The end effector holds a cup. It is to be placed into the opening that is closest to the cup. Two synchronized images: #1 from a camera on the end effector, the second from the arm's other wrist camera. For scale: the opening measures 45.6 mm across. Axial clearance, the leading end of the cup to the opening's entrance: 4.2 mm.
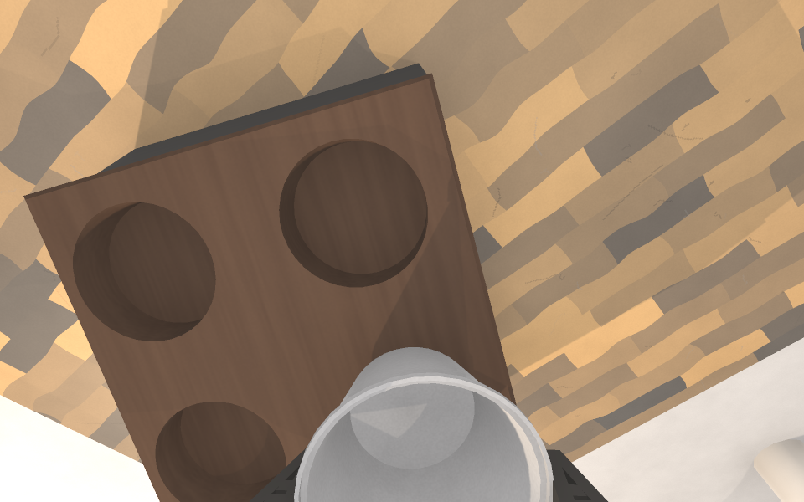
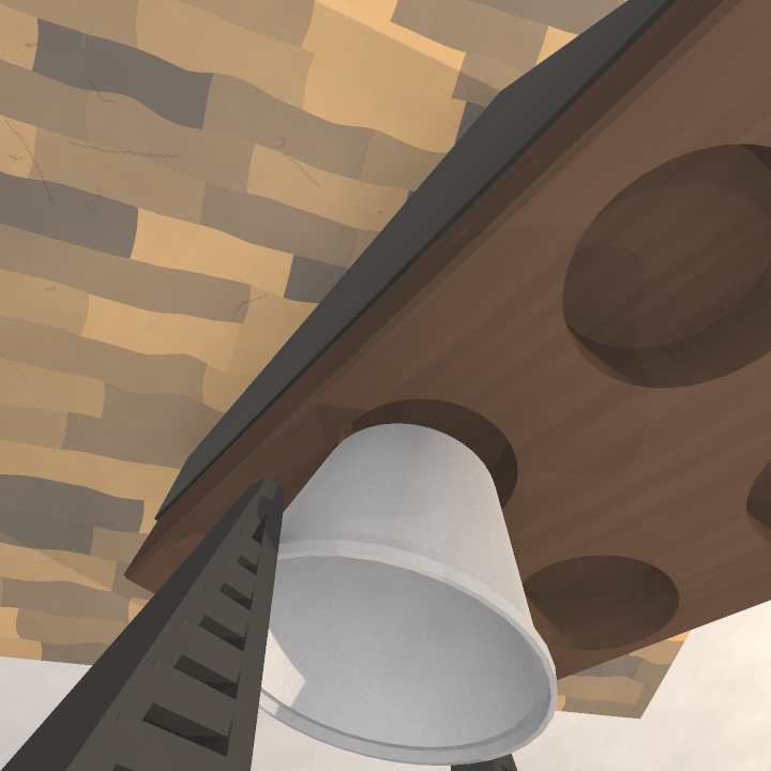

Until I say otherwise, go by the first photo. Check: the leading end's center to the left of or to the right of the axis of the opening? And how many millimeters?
Left, 0.5 mm
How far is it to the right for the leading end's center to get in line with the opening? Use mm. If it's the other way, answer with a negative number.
+0.5
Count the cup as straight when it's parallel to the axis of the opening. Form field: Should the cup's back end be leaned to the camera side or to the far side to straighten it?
The back end should be leaned 4° to the far side.
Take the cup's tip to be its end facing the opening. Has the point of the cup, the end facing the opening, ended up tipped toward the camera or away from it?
Away from it
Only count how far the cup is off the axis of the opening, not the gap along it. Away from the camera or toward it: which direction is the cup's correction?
Away from the camera.
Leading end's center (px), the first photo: [412, 409]
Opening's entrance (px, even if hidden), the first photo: [414, 414]
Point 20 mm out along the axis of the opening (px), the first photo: [413, 452]
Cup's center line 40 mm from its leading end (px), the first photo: [424, 491]
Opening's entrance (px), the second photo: [422, 475]
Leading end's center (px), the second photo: [407, 494]
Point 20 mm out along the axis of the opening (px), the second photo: [420, 541]
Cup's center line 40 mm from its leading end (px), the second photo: [373, 657]
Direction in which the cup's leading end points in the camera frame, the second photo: [0.19, -0.50, 0.84]
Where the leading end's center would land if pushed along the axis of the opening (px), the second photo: [408, 482]
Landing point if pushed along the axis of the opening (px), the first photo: [412, 402]
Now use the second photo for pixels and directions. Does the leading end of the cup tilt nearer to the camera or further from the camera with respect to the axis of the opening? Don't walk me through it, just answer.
Further
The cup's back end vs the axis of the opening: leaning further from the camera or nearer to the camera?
Nearer
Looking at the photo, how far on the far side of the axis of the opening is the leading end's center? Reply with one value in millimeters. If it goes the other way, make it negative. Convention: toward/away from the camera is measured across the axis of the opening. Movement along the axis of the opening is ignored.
+2.7
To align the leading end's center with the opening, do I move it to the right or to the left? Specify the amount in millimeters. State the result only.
Right, 3.5 mm
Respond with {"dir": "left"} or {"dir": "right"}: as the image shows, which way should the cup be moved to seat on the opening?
{"dir": "right"}
